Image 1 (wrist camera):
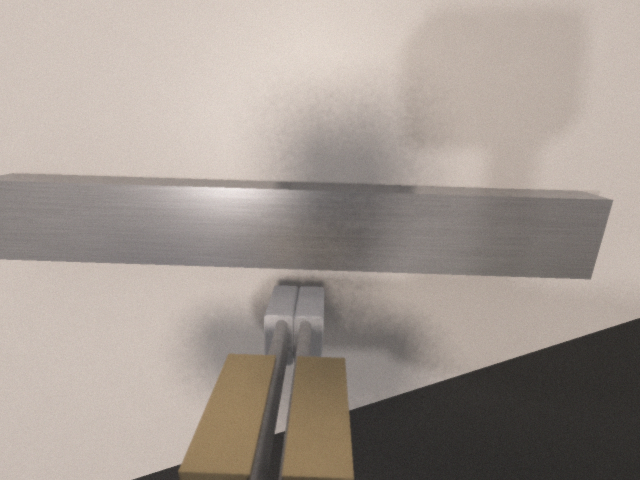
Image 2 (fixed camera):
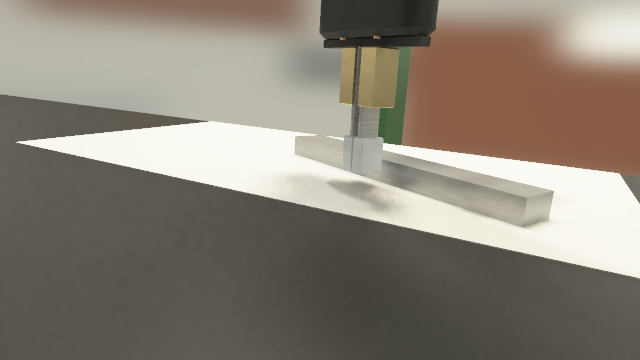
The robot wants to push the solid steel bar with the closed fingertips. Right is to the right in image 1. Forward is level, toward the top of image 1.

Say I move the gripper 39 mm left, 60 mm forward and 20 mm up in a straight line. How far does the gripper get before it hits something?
About 13 mm
